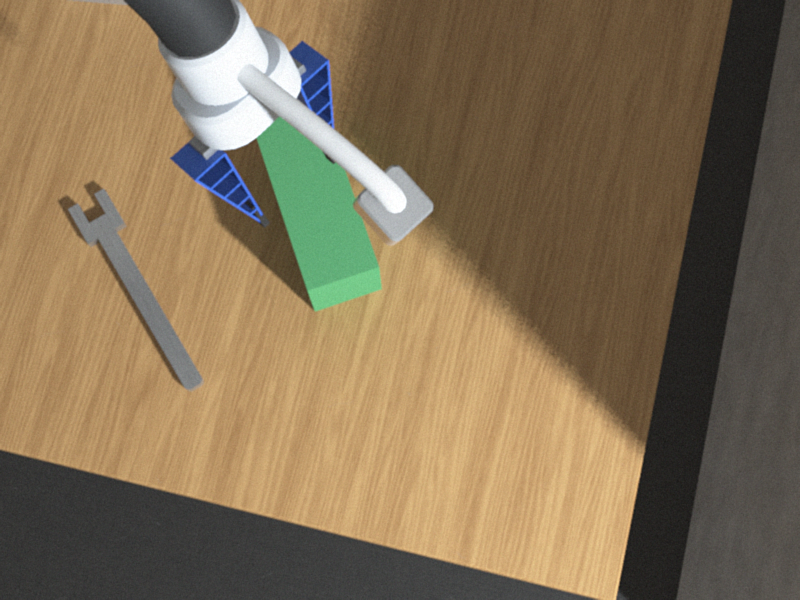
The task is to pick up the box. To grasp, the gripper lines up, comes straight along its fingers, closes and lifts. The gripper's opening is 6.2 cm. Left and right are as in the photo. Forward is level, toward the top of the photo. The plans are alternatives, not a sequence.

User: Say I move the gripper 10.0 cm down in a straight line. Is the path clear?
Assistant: Yes

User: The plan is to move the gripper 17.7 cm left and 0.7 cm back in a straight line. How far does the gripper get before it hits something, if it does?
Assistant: All the way

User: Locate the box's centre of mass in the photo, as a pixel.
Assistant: (318, 208)

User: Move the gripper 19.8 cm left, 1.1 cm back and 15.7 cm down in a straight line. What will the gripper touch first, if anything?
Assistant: Nothing
